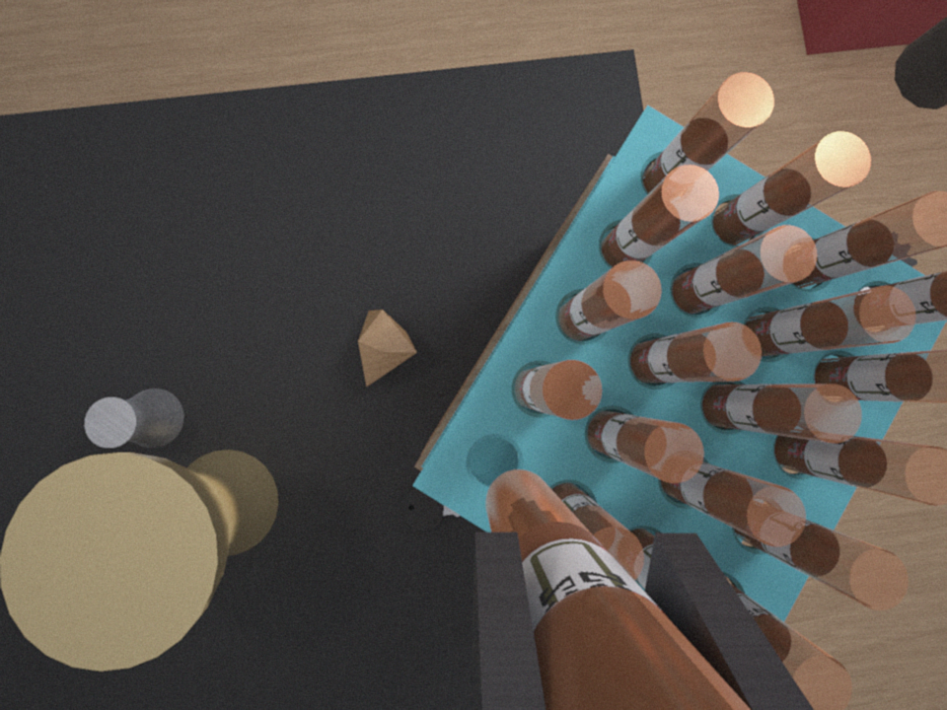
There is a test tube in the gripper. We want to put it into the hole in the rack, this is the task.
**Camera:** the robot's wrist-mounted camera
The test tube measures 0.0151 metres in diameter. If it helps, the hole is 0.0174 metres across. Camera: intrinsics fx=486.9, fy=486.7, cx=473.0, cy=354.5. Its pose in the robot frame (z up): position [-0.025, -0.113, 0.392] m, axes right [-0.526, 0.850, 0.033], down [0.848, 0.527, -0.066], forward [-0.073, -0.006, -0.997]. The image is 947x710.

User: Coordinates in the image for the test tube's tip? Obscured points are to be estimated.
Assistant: [518, 502]

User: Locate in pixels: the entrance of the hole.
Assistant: [495, 463]

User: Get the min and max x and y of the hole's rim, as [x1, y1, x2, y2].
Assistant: [470, 437, 519, 488]

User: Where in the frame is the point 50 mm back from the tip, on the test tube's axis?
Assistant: [567, 596]

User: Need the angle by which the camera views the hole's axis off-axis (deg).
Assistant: 10 degrees

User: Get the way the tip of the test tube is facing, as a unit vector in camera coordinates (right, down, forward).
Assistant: [-0.03, 0.06, 1.00]

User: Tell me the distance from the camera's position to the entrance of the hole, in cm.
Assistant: 17.3 cm

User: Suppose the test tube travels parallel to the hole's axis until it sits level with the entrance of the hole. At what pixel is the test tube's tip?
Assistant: [497, 463]

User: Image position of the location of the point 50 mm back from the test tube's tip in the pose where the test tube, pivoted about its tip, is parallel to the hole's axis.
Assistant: [568, 596]

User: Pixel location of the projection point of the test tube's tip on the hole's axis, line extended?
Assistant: [514, 502]

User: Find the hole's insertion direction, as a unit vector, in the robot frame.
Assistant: [0.00, 0.00, -1.00]

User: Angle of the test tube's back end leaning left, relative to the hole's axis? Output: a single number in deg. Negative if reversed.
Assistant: 0

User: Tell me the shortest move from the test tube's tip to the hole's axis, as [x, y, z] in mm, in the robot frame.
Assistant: [0.5, -0.8, 0.0]

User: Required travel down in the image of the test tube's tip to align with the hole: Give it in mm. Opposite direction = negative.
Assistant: 0.0

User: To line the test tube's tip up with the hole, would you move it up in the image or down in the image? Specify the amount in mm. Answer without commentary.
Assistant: 0.0 mm

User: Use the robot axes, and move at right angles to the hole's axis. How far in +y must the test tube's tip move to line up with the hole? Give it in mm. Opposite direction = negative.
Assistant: -0.8
